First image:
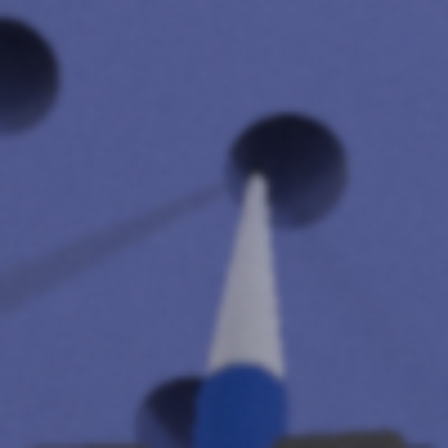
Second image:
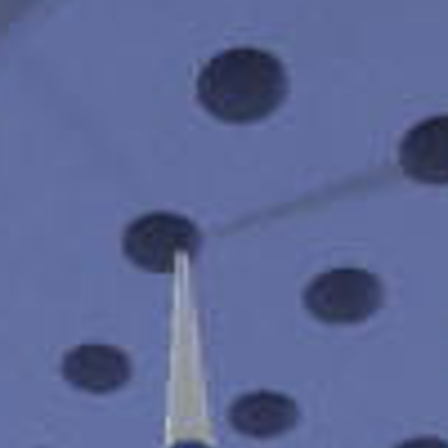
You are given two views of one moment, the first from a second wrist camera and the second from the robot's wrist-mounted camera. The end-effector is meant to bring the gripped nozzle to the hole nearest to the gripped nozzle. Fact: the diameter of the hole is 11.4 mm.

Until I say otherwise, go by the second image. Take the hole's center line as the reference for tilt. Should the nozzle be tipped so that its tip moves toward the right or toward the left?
Its tip should move toward the right.
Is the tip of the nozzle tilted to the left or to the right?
The tip is tilted to the left.
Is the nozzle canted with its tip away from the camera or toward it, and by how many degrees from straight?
Tip away from the camera, 4°
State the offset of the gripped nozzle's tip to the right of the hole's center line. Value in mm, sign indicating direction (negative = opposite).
2.8
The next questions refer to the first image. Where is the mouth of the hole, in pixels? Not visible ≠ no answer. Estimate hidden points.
x=287, y=171
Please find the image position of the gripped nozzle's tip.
x=256, y=183
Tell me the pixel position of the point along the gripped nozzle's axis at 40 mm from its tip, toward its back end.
x=243, y=409
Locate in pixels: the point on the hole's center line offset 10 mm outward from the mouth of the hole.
x=290, y=209
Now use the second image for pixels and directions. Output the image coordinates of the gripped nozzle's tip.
x=182, y=254
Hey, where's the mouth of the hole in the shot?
x=161, y=243
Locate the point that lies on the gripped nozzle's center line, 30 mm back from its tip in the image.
x=187, y=407
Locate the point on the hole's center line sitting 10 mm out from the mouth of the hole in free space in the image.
x=160, y=292
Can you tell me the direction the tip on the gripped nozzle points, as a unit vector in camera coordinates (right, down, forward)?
[0.07, -0.68, 0.73]
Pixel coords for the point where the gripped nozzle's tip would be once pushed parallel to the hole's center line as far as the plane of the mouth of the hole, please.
x=182, y=242
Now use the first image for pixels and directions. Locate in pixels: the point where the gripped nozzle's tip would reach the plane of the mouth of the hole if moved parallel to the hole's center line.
x=256, y=173
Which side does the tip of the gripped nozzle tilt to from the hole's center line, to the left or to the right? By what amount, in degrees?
right, 2 deg
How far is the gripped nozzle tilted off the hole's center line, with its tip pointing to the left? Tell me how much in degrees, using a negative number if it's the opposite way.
-2
